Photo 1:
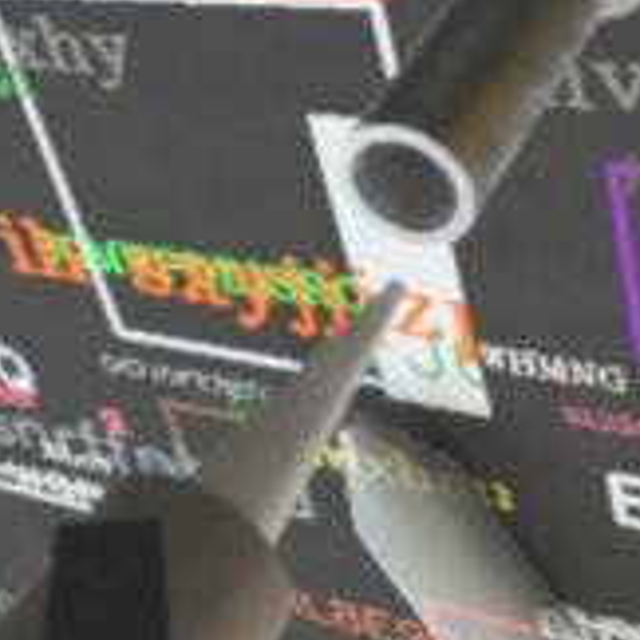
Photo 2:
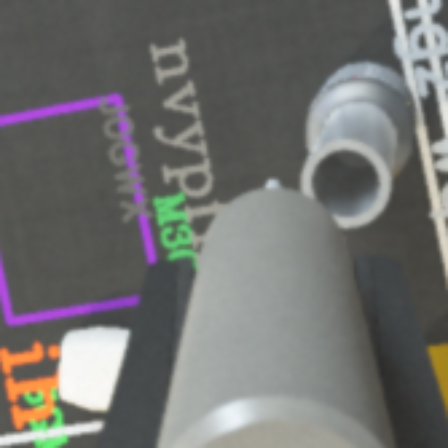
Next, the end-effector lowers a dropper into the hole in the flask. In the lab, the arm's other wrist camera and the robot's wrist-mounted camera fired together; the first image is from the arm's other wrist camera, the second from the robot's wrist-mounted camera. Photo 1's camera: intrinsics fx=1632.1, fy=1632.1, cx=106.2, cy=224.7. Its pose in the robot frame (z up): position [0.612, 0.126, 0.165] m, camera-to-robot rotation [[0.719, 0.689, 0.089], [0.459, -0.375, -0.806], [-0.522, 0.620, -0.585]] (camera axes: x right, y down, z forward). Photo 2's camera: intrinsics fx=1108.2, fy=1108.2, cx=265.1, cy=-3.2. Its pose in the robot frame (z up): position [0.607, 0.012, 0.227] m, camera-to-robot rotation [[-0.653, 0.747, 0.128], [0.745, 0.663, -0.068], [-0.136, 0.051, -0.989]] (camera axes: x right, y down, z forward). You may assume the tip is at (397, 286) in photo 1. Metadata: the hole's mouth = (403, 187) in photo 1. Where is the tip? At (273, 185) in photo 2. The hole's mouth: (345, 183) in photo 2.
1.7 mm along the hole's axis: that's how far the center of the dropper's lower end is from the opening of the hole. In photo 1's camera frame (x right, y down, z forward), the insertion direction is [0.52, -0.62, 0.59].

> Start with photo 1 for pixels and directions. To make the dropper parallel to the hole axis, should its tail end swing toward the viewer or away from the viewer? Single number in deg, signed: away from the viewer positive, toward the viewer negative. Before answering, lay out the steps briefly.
If it were straight, the dropper would be seen about 50° from end-on
It's seen about 43° from end-on
Its tail end leans 50 - 43 = 7° toward the viewer, so its tip points away from the viewer
So: 7

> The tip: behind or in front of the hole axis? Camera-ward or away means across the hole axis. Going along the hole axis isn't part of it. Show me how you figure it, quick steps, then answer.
Photo 1: tip at (397, 286), hole at (403, 187)
Photo 2: tip at (273, 185), hole at (345, 183)
Let g be the gap along the axis, d the offset away from photo 1's camera, and s the offset to the right in photo 1
s ≈ 4.3 mm
In photo 1 it looks 7.5 mm out along the axis: 0.73 g + 0.68 d - 0.01 s = 7.5
In photo 2 it looks -9.7 mm across the axis (right is positive): -0.99 d - 0.14 s = -9.7
Solving: g = 1.8 mm, d = 9.2 mm
So: behind

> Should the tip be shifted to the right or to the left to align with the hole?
left
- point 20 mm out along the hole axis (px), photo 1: (295, 343)
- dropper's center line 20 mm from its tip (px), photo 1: (294, 422)
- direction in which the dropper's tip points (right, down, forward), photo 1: [0.53, -0.52, 0.67]
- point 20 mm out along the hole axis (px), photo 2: (335, 218)
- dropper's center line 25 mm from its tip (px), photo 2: (274, 232)
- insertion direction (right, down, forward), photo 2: [0.14, -0.05, 0.99]
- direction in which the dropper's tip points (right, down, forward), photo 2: [0.01, -0.06, 1.00]
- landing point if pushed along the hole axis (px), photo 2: (275, 182)
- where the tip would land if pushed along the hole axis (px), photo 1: (405, 273)

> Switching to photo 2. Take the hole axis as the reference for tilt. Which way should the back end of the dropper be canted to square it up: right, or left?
It should be canted left.
